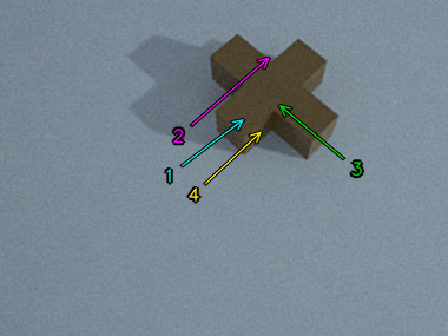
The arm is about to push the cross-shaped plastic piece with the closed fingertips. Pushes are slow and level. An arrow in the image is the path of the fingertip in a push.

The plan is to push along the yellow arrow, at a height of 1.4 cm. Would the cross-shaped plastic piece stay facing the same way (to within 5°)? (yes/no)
no
